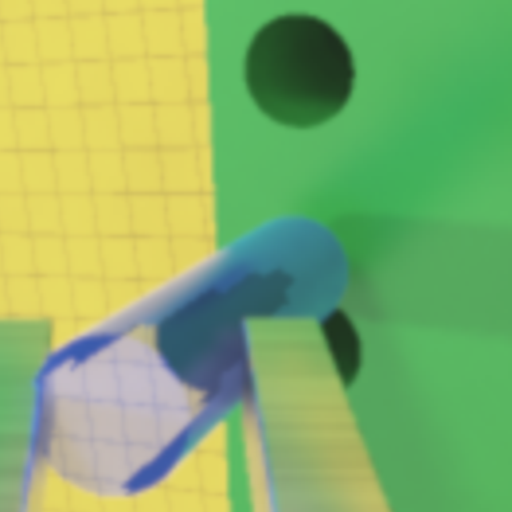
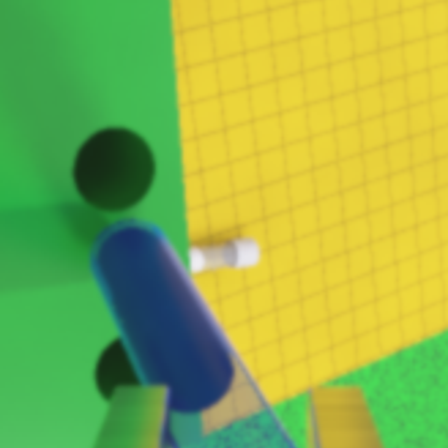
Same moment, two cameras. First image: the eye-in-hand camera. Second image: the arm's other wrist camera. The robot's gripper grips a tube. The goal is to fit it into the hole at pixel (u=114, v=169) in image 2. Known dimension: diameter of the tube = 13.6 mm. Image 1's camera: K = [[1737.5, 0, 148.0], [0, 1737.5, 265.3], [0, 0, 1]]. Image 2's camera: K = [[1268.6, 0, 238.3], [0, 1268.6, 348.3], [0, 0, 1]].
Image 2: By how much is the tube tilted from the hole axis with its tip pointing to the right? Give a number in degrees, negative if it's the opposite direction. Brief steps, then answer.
Tip at [129, 255]
50 mm back along its center line: [206, 400]
If it were straight, that would be at [249, 349]
The difference has a component of 41.3 px to the left
At about 7.19 px/mm, that's 41.3 / 7.19 = 5.7 mm
Its tail end leans asin(5.7 / 50) = 7° that way, so its tip points to the right
Final answer: +7
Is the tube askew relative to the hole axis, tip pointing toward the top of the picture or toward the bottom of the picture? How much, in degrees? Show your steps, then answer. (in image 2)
Tip at [129, 255]
50 mm back along its center line: [206, 400]
If it were straight, that would be at [249, 349]
The difference has a component of 46.9 px toward the bottom of the picture
At about 7.19 px/mm, that's 46.9 / 7.19 = 6.5 mm
Its tail end leans asin(6.5 / 50) = 7° that way, so its tip points toward the top of the picture
Final answer: up, 7 degrees
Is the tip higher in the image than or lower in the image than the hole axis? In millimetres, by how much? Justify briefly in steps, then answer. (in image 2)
Tip at [129, 255], hole at [114, 169]
Gap along the axis ≈ 7.6 mm
Pushed straight in, it lands at [115, 244]
Its miss has a component of 74.6 px toward the bottom of the picture
Scale that way ≈ 5.85 px/mm
Offset = 74.6 / 5.85 = 12.8 mm
Final answer: lower, 12.8 mm
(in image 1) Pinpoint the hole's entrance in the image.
[308, 348]
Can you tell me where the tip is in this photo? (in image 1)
[294, 270]
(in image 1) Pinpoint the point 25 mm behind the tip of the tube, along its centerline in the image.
[250, 304]
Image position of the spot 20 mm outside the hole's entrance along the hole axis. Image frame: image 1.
[256, 400]
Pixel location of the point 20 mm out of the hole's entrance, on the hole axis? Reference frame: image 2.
[154, 194]
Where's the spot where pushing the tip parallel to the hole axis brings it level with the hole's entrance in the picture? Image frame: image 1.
[313, 253]
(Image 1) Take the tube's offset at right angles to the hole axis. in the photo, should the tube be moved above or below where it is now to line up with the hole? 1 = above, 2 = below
2
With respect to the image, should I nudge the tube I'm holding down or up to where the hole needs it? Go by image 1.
down
